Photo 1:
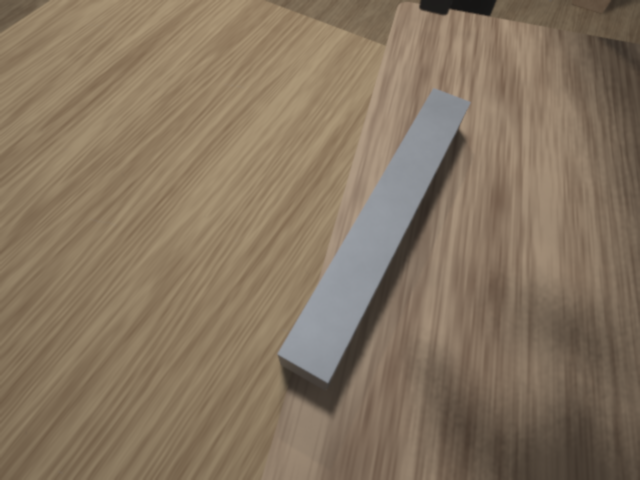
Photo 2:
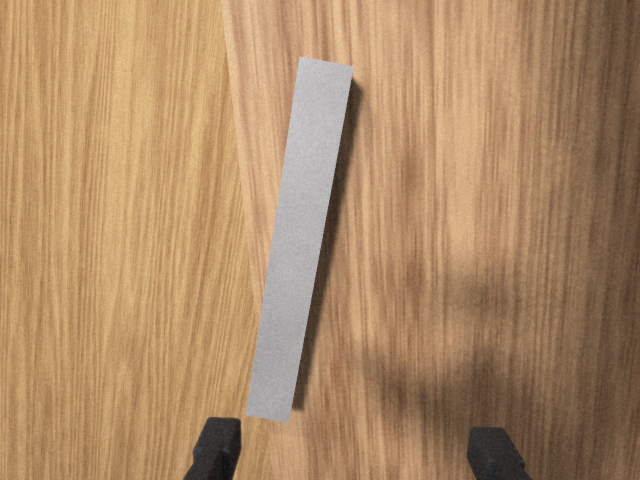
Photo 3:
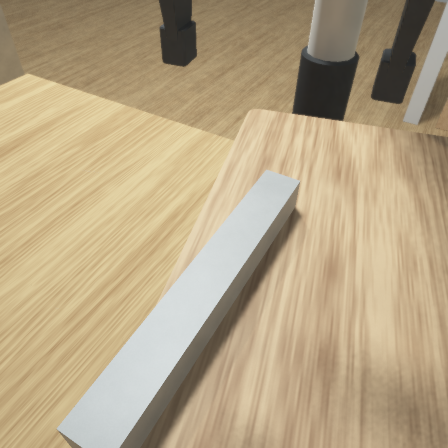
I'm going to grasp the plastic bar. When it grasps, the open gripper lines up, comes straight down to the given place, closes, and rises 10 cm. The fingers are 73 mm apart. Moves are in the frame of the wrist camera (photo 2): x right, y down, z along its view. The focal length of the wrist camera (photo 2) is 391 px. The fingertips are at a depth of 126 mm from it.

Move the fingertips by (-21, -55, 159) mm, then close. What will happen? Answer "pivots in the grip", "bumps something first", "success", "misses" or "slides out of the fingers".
success

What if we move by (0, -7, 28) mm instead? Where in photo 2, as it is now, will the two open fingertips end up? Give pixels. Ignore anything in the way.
(256, 382) and (441, 389)

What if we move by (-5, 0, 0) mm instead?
(225, 434) and (451, 442)
